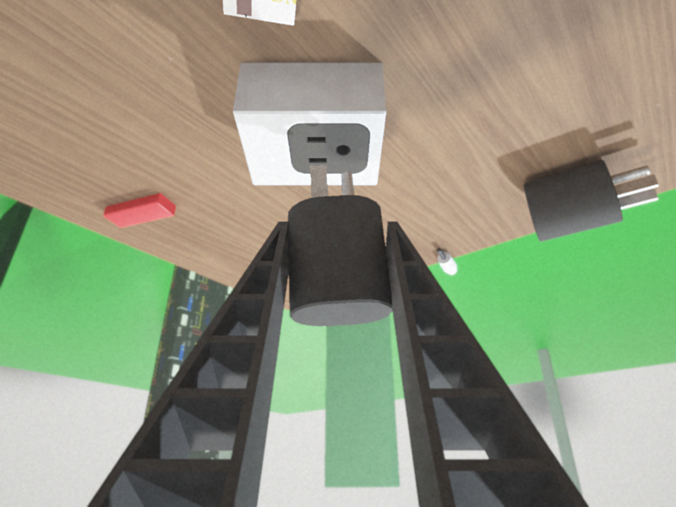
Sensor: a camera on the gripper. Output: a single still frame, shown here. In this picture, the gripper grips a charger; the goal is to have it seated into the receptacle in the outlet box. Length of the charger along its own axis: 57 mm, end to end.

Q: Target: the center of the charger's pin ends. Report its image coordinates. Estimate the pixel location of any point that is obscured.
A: [331, 175]
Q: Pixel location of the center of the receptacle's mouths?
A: [329, 150]
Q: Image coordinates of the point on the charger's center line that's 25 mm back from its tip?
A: [335, 230]
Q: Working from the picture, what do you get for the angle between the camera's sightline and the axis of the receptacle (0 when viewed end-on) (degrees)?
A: 48
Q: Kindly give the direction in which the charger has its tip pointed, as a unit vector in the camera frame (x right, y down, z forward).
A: [-0.07, -0.90, 0.43]
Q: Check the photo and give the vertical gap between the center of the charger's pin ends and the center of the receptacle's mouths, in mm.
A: 17.0
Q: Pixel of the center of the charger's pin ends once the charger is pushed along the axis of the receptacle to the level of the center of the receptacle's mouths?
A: [332, 142]
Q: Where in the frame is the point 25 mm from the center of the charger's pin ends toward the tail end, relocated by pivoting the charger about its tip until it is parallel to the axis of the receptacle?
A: [331, 229]
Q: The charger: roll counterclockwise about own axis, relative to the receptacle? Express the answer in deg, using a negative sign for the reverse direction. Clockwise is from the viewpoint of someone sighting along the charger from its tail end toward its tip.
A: 0
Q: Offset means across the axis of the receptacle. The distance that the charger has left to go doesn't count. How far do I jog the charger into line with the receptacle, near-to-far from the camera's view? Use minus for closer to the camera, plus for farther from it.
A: +4.8 mm
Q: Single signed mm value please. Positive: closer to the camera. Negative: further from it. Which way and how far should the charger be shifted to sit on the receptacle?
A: -4.8
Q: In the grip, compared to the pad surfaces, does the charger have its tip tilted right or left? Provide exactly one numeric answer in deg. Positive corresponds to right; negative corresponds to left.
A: -4
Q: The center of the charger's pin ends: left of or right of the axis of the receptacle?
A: right
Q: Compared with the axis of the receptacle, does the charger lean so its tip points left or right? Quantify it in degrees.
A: 4° left
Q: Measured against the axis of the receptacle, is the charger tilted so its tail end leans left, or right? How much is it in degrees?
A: 4° right
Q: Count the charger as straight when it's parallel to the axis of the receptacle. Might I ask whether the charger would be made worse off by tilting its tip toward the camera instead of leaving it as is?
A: Yes
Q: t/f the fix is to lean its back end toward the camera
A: true
